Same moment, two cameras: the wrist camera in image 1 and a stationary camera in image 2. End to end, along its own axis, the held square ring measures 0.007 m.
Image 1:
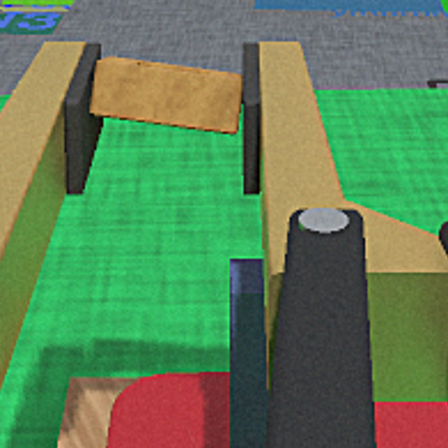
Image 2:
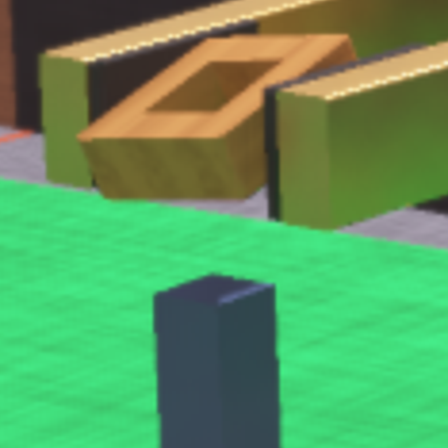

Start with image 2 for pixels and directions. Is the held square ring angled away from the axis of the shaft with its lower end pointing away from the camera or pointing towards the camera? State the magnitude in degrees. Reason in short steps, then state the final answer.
If it were straight, the held square ring would be seen about 76° from end-on
It's seen about 69° from end-on
Its top leans 76 - 69 = 7° towards the camera, so its lower end points away from the camera
Answer: away, 7°
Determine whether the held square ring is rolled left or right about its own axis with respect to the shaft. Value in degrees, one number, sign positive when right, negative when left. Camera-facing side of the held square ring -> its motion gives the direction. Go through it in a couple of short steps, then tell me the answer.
Across its lower end, its midline runs from (172, 202) to (303, 97)
Matched to the shaft, that would run from (174, 202) to (301, 97)
So it's rolled about 2° left
Answer: -2
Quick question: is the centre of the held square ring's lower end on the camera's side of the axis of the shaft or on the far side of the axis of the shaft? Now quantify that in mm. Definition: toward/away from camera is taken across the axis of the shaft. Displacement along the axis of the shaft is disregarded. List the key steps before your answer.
Image 2: lower end at (239, 149), shaft at (214, 288)
Image 1: lower end at (166, 118), shaft at (262, 275)
Let g be the gap along the axis, d the offset away from image 2's camera, and s the offset to the right in image 2
s ≈ 3.0 mm
In image 2 it looks 13.1 mm out along the axis: 0.96 g + 0.27 d = 13.1
In image 1 it looks -13.3 mm across the axis (right is positive): 0.72 d - 0.7 s = -13.3
Solving: g = 18.0 mm, d = -15.6 mm
Answer: camera's side, 15.6 mm
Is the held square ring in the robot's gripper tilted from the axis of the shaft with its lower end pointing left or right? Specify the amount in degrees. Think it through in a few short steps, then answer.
Lower end at (239, 149)
10 mm back along its center line: (201, 57)
If it were straight, that would be at (234, 46)
The difference has a component of 33.9 px left
At about 10.86 px/mm, that's 33.9 / 10.86 = 3.1 mm
Its top leans asin(3.1 / 10) = 18° that way, so its lower end points right
Answer: right, 18°
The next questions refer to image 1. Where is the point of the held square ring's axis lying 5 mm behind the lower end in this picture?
(171, 81)
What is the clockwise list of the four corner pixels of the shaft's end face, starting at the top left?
(229, 258), (291, 257), (296, 292), (230, 293)
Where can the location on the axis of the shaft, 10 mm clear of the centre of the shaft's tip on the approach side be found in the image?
(262, 204)
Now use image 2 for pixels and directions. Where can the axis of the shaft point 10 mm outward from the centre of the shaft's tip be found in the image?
(209, 191)
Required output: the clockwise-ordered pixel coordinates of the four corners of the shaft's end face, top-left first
(152, 293), (211, 272), (275, 284), (216, 305)
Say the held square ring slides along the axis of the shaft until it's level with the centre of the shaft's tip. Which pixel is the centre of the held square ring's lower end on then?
(247, 331)
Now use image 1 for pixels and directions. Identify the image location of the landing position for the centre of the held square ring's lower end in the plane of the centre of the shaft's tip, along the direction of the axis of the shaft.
(167, 240)
